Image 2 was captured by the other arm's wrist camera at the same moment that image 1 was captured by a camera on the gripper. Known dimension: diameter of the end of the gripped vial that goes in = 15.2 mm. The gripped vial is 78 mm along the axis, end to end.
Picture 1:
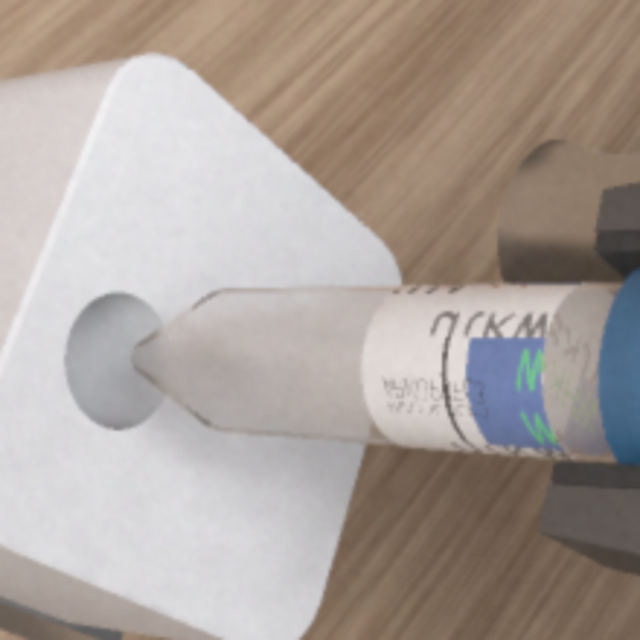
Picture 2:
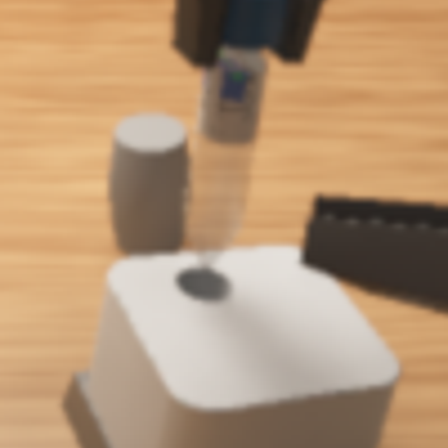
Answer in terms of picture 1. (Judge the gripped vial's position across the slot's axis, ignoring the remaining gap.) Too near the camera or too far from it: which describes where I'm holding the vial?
Too near the camera.

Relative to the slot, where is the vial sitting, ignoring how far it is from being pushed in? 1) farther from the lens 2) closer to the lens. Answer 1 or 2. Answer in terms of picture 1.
2

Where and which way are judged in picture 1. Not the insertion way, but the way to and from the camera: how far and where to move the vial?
1.2 mm farther from the camera

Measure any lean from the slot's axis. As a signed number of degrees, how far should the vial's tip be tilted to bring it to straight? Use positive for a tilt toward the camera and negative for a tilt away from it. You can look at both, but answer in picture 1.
+2.6°

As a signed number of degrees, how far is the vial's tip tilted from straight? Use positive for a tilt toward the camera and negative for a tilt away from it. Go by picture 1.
-2.6°
